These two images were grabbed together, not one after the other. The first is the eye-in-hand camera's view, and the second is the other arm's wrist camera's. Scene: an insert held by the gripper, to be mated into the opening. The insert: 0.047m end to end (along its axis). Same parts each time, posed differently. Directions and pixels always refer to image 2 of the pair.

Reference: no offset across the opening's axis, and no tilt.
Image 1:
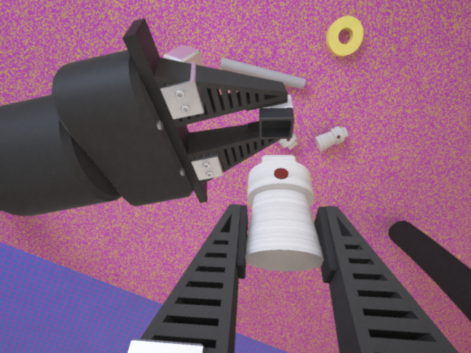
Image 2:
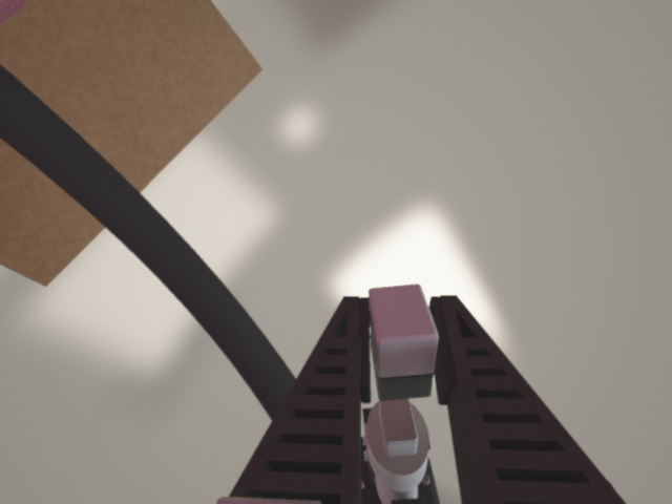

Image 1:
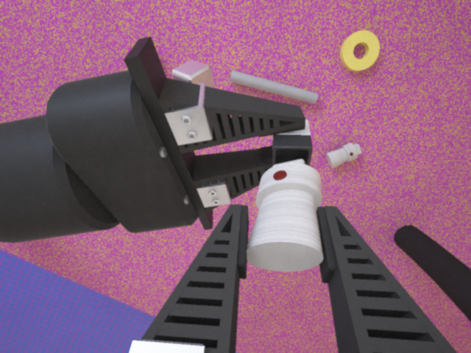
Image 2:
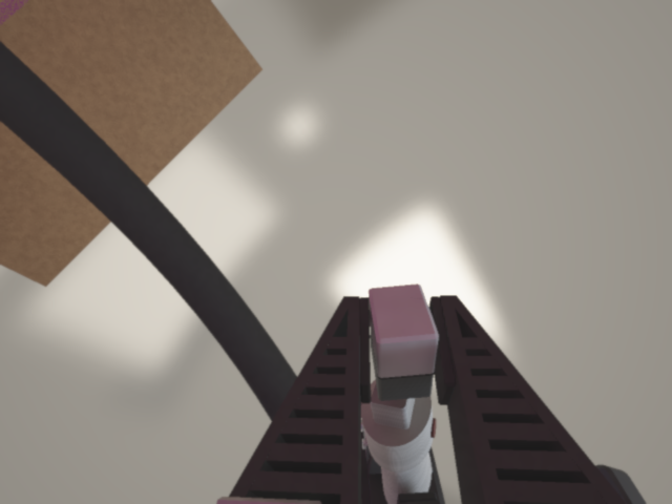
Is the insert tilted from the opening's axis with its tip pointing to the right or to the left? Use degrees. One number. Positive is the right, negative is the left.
-7
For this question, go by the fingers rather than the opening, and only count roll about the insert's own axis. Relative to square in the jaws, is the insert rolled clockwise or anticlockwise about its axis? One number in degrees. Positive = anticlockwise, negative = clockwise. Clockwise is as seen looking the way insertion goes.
21
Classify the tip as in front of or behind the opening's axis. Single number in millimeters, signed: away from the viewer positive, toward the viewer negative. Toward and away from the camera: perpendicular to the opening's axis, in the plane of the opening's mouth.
-0.8
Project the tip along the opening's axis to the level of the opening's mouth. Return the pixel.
(392, 371)

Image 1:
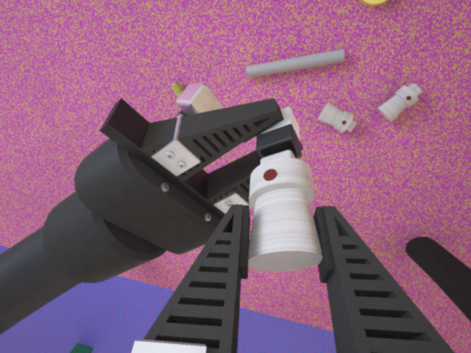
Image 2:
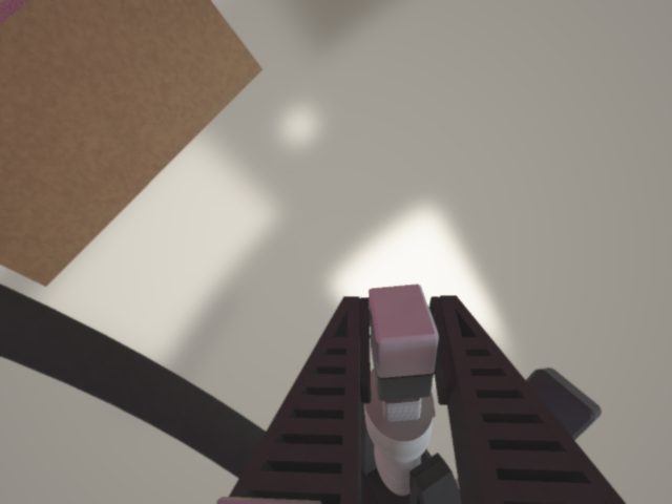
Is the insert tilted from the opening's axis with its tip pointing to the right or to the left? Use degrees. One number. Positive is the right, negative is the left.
0
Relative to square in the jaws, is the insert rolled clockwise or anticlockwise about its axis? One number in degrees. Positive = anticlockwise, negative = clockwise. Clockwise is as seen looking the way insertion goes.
25
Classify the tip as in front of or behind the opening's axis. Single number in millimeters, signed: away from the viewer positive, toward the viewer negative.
0.0
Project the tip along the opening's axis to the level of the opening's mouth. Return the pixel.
(398, 369)

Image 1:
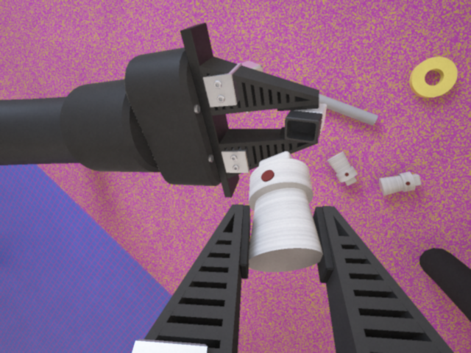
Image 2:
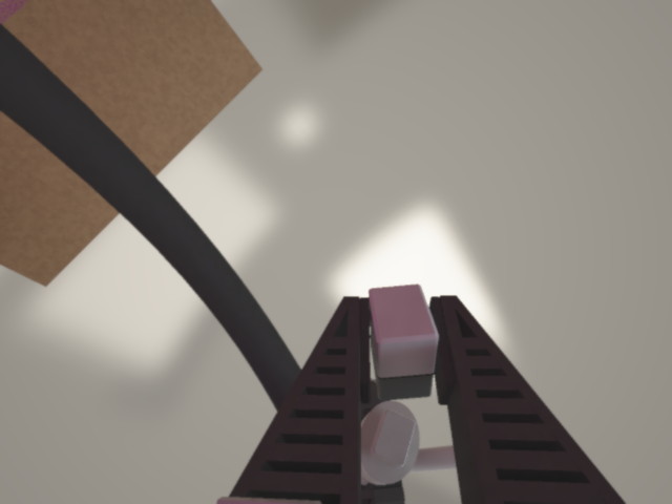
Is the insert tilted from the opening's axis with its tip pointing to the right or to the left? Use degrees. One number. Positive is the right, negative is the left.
13
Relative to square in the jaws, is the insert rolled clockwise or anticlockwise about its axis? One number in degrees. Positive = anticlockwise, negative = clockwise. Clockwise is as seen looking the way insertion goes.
28
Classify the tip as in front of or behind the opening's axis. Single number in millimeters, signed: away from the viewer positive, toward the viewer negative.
-3.1
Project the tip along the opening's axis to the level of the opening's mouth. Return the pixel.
(396, 379)

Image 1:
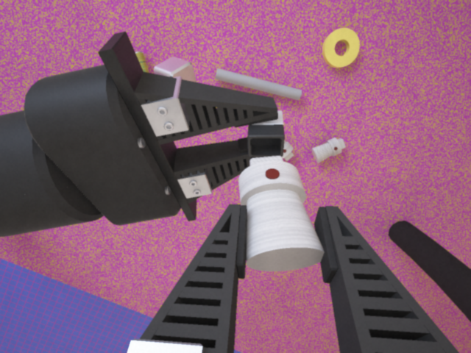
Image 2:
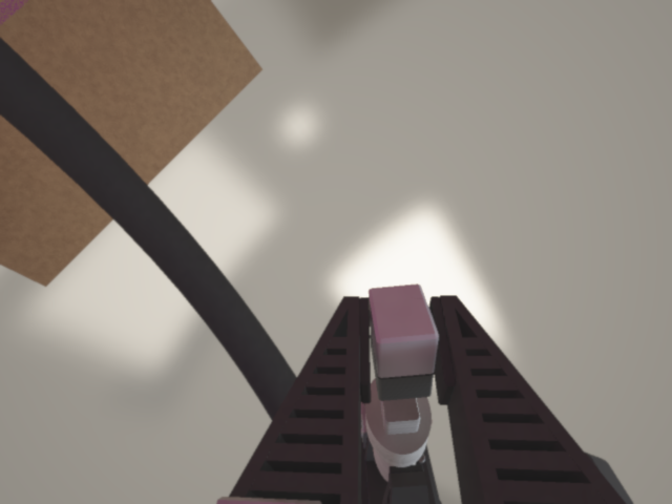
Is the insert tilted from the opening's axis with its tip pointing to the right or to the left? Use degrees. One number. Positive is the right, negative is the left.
2
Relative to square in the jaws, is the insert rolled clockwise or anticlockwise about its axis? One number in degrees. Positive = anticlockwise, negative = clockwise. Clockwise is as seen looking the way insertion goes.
0
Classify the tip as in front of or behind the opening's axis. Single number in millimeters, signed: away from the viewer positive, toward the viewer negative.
-0.1
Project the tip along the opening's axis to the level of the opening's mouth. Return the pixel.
(399, 369)

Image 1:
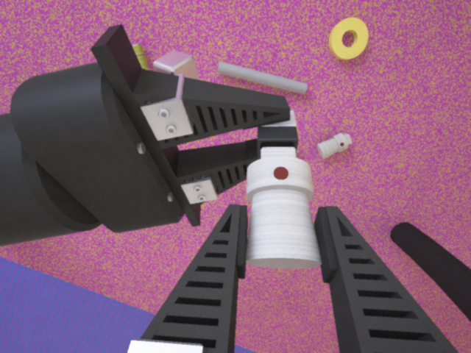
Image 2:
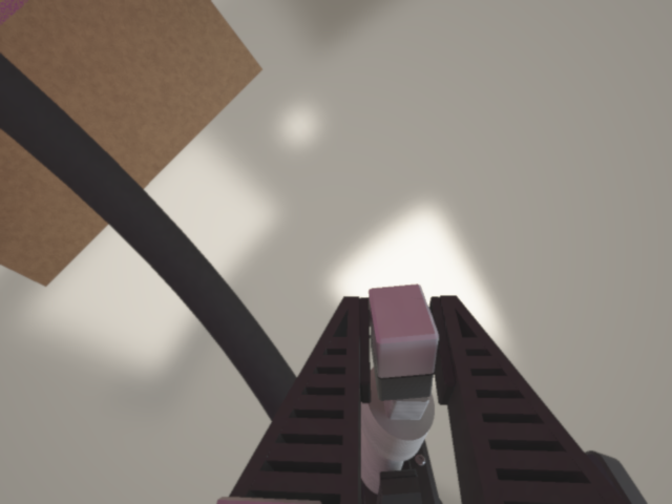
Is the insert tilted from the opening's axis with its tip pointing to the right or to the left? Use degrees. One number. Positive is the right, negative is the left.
11
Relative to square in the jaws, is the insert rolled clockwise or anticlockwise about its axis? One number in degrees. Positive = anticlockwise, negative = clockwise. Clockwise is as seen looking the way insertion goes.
0
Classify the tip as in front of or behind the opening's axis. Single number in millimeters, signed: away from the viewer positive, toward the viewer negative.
0.5
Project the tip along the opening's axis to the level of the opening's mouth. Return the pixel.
(407, 369)
